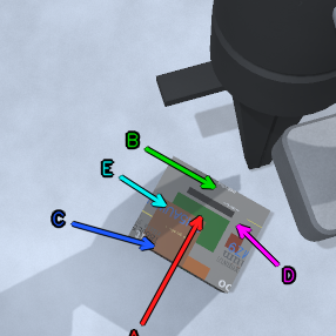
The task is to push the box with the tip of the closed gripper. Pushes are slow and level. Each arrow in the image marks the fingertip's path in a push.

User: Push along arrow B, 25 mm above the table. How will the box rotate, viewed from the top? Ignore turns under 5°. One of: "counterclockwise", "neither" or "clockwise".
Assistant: clockwise
